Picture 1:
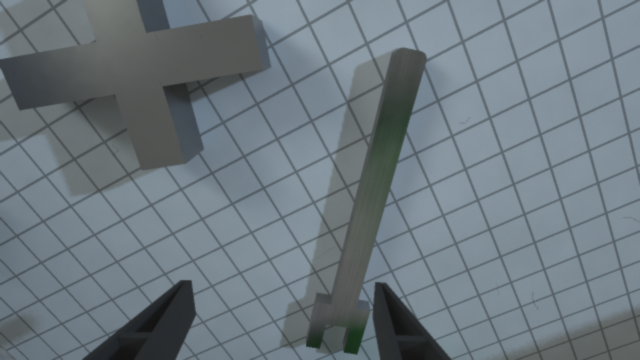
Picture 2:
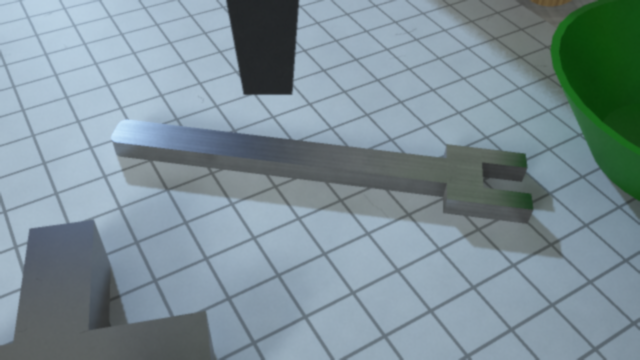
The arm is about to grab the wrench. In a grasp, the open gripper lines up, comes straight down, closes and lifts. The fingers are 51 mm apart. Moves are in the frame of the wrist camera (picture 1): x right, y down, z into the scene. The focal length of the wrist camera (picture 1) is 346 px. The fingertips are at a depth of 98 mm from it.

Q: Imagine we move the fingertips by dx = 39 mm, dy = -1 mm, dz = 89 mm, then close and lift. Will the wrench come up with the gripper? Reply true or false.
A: true

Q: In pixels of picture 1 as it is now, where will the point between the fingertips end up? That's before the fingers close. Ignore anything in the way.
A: (372, 240)
